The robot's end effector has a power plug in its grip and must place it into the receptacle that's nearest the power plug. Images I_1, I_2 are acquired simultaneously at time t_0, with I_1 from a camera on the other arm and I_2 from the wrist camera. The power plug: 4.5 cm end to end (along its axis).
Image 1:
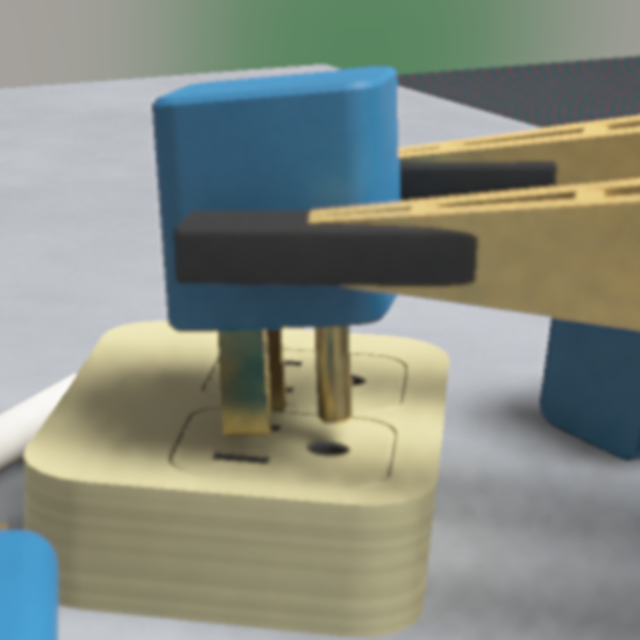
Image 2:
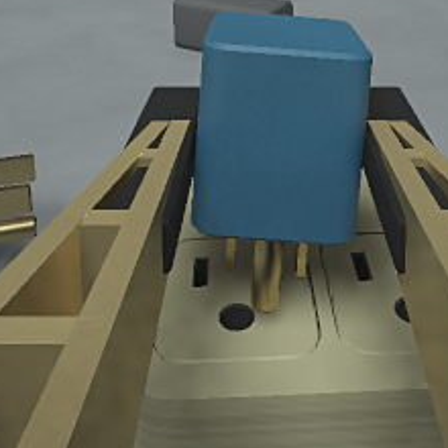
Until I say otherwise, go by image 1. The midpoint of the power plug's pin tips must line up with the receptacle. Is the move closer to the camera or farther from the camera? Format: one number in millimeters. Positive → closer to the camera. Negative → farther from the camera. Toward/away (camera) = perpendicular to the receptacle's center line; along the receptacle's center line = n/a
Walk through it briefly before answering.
Image 1: tip at [292, 421], receptacle at [284, 445]
Image 2: tip at [264, 283], receptacle at [236, 290]
Let g be the gap along the axis, d the offset away from image 1's camera, and s the offset to the right in image 1
s ≈ 0.8 mm
In image 1 it looks 3.3 mm out along the axis: 0.94 g + 0.35 d = 3.3
In image 2 it looks 4.9 mm across the axis (right is positive): 1.0 d + 0.09 s = 4.9
Solving: g = 1.7 mm, d = 4.8 mm
So: 4.8
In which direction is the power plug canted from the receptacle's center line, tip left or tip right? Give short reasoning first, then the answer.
Tip at [292, 421]
30 mm back along its center line: [281, 199]
If it were straight, that would be at [307, 202]
The difference has a component of 26.6 px left
At about 7.71 px/mm, that's 26.6 / 7.71 = 3.5 mm
Its upper end leans asin(3.5 / 30) = 7° that way, so its tip points right
So: Right
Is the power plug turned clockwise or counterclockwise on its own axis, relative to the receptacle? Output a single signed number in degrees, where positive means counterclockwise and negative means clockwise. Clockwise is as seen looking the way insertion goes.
-3
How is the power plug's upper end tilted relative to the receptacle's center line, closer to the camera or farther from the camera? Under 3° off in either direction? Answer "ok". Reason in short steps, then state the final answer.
If it were straight, the power plug would be seen about 70° from end-on
It's seen about 76° from end-on
Its upper end leans 76 - 70 = 6° farther from the camera, so its tip points closer to the camera
So: Farther
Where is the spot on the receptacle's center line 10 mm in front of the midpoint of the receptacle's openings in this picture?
[289, 374]
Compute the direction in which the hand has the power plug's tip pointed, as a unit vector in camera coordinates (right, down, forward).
[0.10, 0.92, 0.37]
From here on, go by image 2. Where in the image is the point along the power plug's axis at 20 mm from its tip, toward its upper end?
[273, 172]
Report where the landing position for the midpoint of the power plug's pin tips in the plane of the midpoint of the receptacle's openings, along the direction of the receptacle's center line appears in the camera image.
[264, 291]
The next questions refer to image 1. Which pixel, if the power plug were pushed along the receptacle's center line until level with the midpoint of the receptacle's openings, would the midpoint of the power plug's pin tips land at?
[291, 433]
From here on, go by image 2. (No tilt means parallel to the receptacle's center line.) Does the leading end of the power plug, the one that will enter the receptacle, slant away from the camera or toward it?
toward
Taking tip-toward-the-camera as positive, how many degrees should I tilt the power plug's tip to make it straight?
-7 degrees
